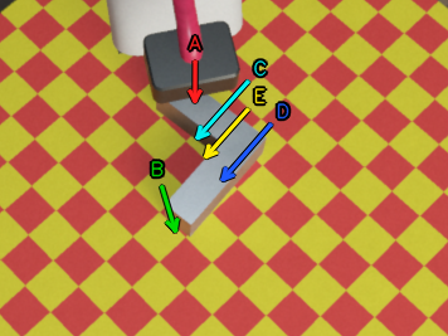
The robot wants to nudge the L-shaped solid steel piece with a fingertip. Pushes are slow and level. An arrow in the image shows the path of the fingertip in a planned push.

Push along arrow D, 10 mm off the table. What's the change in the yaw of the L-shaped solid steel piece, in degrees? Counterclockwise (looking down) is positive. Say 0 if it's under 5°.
-34
